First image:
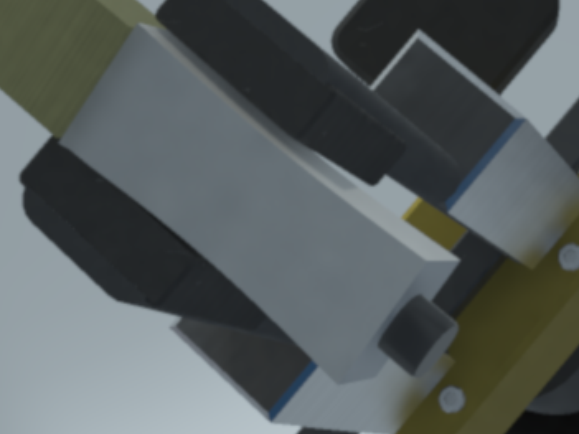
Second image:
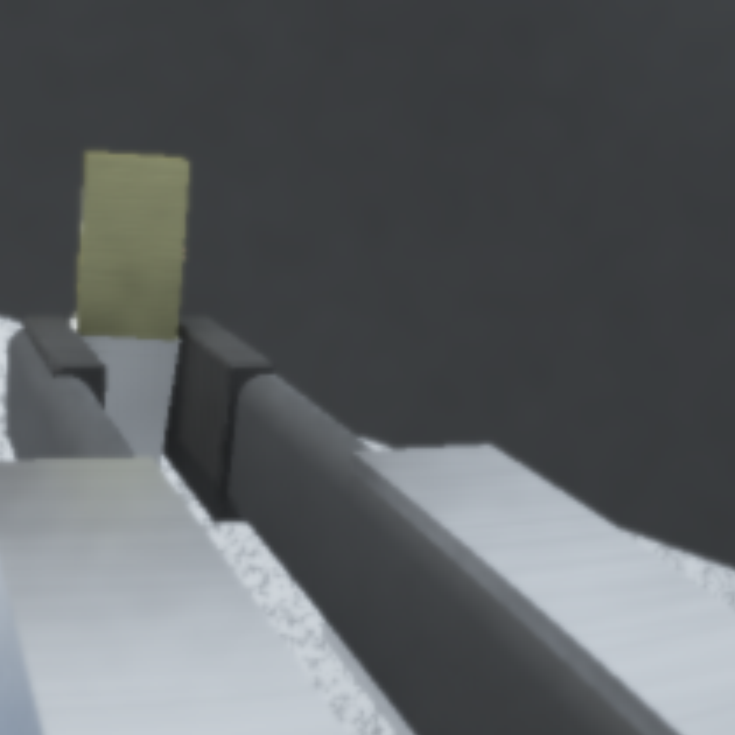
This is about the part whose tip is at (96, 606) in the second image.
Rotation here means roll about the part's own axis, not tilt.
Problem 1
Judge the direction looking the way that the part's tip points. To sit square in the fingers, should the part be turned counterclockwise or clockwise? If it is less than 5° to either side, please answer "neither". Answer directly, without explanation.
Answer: counterclockwise

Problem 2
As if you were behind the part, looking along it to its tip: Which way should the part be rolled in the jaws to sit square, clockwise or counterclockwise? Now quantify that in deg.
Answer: 10° counterclockwise

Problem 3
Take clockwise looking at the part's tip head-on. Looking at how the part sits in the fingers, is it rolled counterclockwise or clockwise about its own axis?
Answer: counterclockwise

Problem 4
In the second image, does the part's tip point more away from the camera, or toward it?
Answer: away
